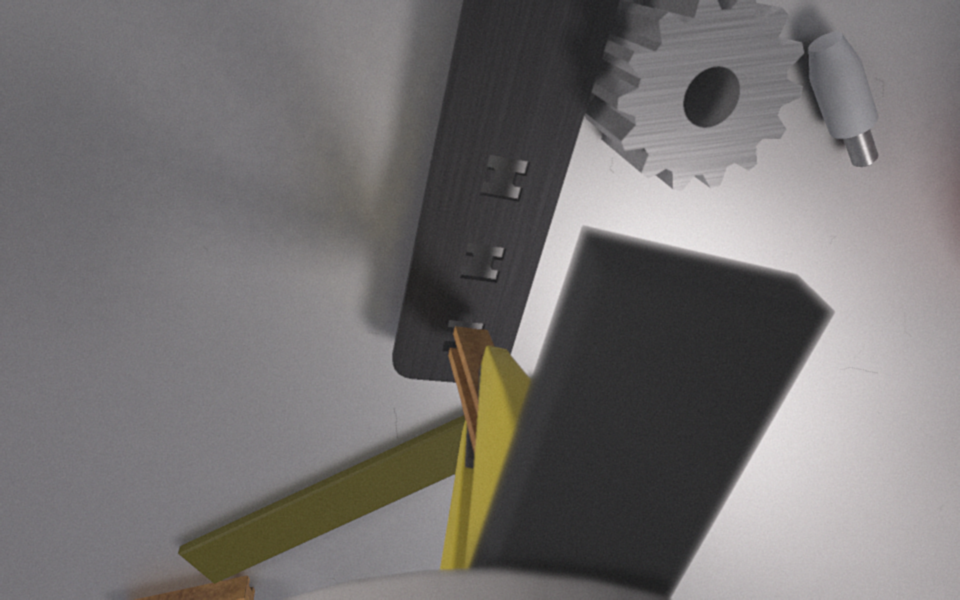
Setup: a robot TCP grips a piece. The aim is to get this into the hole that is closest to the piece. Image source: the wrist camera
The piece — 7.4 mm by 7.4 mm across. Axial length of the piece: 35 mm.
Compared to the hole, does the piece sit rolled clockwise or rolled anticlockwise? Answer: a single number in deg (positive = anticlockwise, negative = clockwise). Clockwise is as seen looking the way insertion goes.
0
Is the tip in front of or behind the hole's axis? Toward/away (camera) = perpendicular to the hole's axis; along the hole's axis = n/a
In front
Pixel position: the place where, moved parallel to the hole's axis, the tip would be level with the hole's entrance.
(464, 331)
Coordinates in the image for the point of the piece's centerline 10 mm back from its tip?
(475, 366)
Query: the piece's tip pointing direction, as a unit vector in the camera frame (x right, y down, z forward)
[-0.18, -0.44, 0.88]
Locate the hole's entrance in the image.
(463, 337)
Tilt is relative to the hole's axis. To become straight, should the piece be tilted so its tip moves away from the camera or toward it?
It should be tilted so its tip moves toward the camera.
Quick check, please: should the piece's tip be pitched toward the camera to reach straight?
Yes
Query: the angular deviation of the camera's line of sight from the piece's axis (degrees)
32°
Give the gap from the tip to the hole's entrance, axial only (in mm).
4.5 mm
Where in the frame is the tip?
(467, 342)
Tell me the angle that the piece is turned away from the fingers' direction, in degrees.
11°
